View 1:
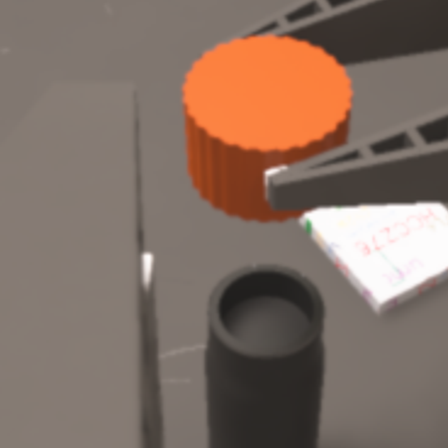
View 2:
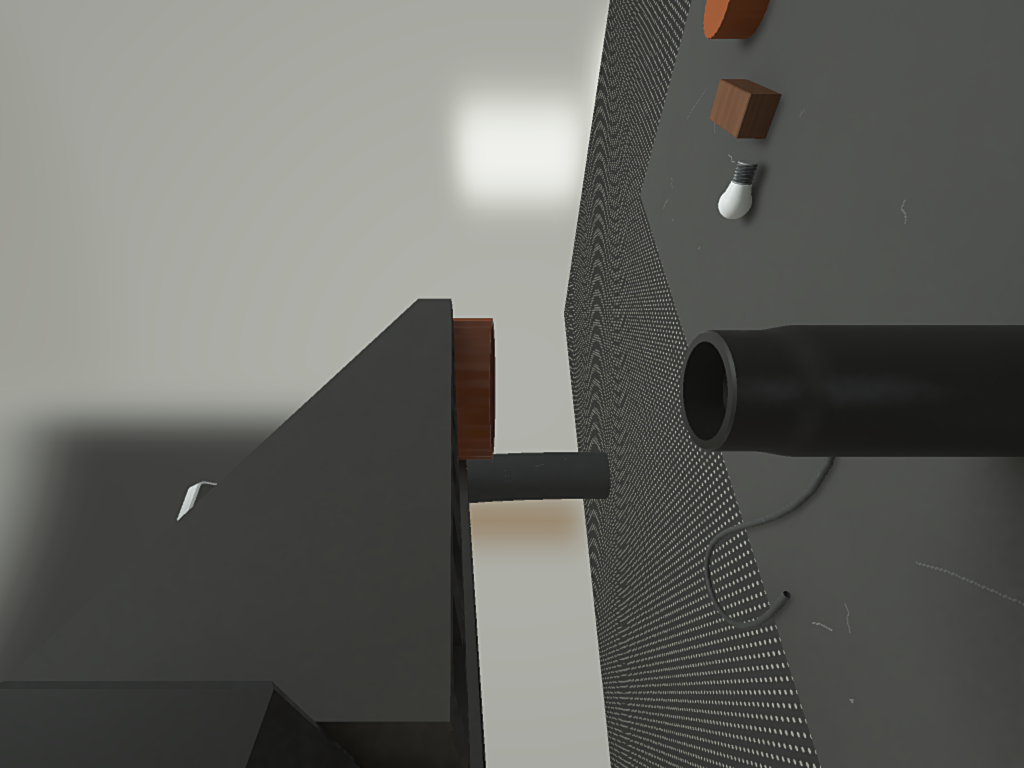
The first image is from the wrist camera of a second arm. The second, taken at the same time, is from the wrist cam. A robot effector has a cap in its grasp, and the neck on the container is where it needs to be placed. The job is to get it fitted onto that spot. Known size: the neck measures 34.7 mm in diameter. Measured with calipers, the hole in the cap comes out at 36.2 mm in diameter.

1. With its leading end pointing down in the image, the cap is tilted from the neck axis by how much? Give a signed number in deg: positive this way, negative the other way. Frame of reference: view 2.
0.0
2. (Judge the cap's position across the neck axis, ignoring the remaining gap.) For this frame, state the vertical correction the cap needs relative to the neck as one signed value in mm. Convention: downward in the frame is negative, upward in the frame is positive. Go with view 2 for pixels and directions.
-0.6 mm
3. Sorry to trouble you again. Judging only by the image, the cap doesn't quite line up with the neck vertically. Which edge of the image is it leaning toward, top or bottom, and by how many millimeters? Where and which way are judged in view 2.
Top, 0.6 mm
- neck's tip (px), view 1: (266, 307)
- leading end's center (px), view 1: (266, 163)
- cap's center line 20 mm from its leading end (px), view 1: (267, 104)
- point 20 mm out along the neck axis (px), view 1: (267, 264)
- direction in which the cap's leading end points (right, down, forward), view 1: [-0.02, 0.66, 0.75]
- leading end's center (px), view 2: (493, 388)
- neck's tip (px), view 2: (702, 390)
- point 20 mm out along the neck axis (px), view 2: (633, 390)
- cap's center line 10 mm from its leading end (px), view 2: (458, 388)
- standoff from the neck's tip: 60.4 mm
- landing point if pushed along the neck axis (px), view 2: (702, 388)
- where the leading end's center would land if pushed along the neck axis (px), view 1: (263, 308)
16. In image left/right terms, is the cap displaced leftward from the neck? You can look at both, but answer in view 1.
Yes
